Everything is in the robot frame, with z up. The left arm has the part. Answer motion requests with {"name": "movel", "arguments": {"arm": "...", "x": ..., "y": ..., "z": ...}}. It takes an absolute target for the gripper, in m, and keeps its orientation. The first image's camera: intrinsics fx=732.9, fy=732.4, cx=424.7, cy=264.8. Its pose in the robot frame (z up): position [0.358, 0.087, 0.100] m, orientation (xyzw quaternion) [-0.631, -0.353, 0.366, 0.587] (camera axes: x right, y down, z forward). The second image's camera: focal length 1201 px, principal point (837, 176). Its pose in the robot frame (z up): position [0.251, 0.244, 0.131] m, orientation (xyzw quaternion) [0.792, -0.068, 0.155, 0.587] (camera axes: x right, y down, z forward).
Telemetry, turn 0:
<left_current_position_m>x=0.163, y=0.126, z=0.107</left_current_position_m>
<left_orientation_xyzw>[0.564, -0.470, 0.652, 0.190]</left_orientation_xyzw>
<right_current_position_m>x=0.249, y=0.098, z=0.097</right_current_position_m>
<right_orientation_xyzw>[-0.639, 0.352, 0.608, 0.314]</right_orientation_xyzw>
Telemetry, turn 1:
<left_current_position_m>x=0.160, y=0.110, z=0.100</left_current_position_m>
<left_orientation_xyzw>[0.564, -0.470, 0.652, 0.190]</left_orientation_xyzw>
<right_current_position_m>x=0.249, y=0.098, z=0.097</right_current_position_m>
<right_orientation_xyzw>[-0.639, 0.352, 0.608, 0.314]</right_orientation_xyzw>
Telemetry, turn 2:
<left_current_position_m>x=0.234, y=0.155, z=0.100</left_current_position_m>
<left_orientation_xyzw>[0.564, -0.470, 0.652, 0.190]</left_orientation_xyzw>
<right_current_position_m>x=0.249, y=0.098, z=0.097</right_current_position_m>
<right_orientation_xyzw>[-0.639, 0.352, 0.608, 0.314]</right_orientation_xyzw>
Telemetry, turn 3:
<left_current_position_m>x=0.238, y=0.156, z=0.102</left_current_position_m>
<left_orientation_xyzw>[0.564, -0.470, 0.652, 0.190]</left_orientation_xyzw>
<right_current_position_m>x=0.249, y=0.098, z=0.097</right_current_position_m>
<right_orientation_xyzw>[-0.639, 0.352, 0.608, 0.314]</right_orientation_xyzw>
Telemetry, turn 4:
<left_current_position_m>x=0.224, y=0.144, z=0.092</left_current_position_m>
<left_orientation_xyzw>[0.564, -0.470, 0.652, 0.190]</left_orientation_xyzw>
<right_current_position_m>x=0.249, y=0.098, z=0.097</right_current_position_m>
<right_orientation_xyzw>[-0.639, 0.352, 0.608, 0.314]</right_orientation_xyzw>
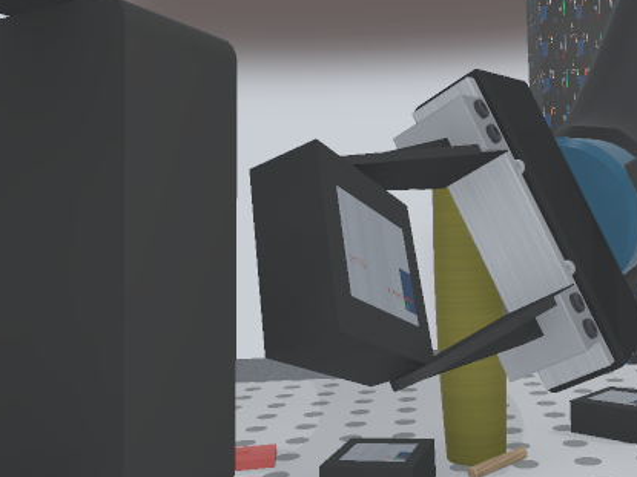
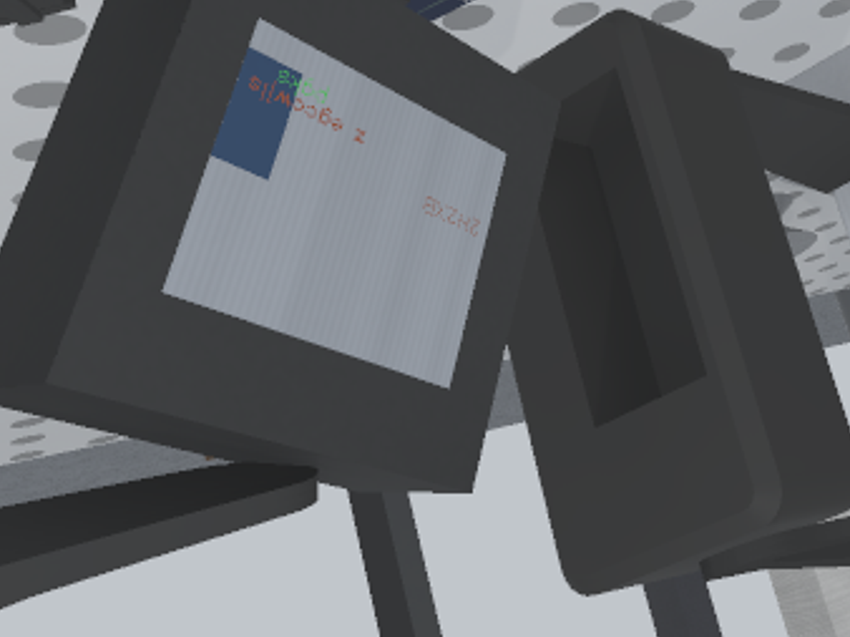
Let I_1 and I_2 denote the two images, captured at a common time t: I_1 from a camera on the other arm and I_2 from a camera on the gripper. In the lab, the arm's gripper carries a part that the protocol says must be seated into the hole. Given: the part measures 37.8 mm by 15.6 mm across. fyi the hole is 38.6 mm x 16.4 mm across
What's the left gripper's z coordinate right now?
0.092 m
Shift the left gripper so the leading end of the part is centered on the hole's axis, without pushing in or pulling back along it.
{"name": "movel", "arguments": {"arm": "left", "x": 0.224, "y": 0.143, "z": 0.084}}
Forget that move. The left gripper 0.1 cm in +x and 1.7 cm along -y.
{"name": "movel", "arguments": {"arm": "left", "x": 0.225, "y": 0.127, "z": 0.092}}
